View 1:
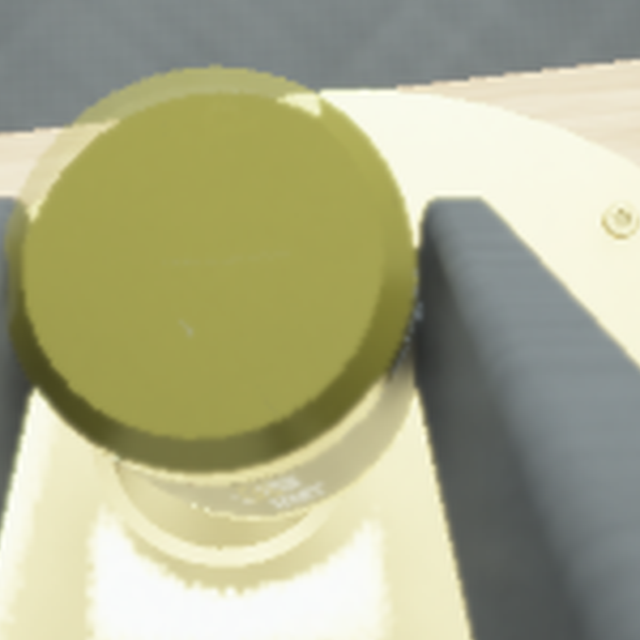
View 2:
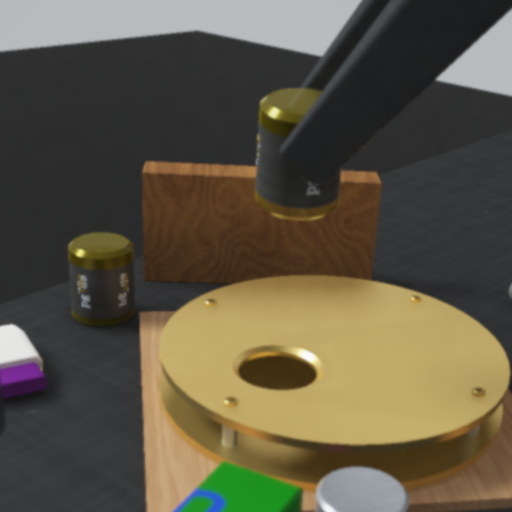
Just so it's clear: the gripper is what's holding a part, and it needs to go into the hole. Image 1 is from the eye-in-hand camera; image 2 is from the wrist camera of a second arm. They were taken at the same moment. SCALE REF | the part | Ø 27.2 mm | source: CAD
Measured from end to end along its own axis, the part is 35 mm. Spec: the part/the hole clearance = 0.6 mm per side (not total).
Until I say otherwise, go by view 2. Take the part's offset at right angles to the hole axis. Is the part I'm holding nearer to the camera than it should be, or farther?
It's farther than it should be.

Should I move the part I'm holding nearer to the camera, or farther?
I should move it nearer.

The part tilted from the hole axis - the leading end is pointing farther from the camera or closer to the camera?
Farther

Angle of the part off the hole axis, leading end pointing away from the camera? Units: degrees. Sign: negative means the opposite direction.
7

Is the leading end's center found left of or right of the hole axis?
Right

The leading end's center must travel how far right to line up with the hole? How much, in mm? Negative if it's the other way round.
-3
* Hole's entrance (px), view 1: (225, 427)
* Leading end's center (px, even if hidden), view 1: (260, 357)
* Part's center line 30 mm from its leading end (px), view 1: (211, 274)
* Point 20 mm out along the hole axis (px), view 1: (225, 400)
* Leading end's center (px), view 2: (296, 204)
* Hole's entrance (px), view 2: (278, 366)
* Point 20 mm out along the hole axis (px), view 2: (281, 316)
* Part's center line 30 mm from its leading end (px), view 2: (303, 116)
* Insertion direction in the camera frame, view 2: [-0.07, 0.89, 0.45]
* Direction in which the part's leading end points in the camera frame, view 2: [-0.07, 0.83, 0.56]
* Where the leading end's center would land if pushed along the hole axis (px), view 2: (285, 362)
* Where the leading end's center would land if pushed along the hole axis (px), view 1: (250, 451)

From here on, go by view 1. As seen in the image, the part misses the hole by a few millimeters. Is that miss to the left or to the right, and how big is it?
To the right, 3 mm

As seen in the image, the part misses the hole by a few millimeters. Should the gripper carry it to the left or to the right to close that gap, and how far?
To the left, 3 mm

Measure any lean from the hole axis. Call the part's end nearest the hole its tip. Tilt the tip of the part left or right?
Left

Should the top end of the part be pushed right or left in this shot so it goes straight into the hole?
Right.
